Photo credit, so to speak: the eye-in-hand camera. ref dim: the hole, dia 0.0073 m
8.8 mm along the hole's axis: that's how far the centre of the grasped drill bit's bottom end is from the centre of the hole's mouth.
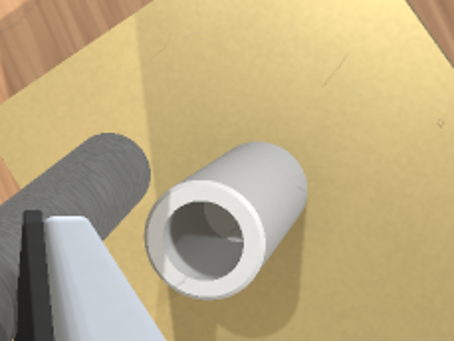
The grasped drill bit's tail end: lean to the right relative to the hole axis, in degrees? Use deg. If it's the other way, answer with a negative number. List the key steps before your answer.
Leading end at x=112, y=170
20 mm back along its center line: x=43, y=233
If it were straight, that would be at x=43, y=203
The difference has a component of 0.0 px to the left
At about 13.54 px/mm, that's 0.0 / 13.54 = 0.0 mm
Its tail end leans asin(0.0 / 20) = 0° that way
Answer: 0
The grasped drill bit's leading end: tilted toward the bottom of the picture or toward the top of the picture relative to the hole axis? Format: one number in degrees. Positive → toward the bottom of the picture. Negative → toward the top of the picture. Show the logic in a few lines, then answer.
Leading end at x=112, y=170
20 mm back along its center line: x=43, y=233
If it were straight, that would be at x=43, y=203
The difference has a component of 30.1 px toward the bottom of the picture
At about 14.02 px/mm, that's 30.1 / 14.02 = 2.1 mm
Its tail end leans asin(2.1 / 20) = 6° that way, so its leading end points toward the top of the picture
Answer: -6
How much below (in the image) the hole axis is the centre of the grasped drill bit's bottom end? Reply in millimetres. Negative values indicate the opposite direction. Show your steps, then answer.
Leading end at x=112, y=170, hole at x=202, y=240
Gap along the axis ≈ 8.8 mm
Pushed straight in, it lands at x=136, y=159
Its miss has a component of 77.9 px toward the top of the picture
Scale that way ≈ 10.91 px/mm
Offset = 77.9 / 10.91 = 7.1 mm
Answer: -7.1
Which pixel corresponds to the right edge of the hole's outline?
x=243, y=243
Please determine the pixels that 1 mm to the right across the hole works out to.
11.2
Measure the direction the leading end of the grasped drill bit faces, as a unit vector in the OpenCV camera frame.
[0.38, -0.13, 0.91]
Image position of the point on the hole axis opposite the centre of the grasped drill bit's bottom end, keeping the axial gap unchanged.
x=183, y=258
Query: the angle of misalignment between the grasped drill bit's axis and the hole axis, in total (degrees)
6 degrees
